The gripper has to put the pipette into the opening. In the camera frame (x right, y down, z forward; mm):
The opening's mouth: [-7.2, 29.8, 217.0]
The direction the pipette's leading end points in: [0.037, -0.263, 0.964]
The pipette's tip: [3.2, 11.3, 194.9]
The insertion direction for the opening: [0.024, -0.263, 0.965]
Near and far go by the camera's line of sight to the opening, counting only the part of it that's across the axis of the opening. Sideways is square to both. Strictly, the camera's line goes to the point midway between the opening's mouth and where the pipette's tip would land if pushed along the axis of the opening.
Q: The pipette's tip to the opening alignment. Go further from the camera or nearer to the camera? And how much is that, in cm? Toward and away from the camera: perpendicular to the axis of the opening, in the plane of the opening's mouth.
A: 2.45 cm further
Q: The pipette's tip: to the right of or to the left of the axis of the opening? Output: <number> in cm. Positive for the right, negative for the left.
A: 0.86
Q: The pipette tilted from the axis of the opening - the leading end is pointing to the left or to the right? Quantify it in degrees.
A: 1 degree right
